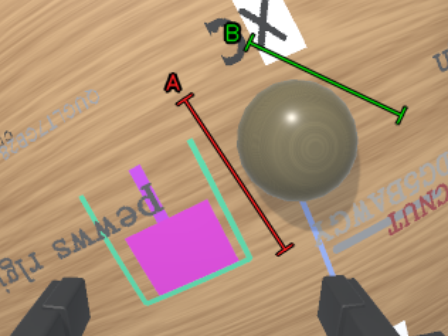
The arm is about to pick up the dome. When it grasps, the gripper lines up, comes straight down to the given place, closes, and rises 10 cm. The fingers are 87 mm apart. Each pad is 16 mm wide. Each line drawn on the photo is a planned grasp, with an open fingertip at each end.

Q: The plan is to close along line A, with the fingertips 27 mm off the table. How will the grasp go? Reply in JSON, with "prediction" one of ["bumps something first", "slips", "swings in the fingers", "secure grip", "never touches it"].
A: {"prediction": "never touches it"}
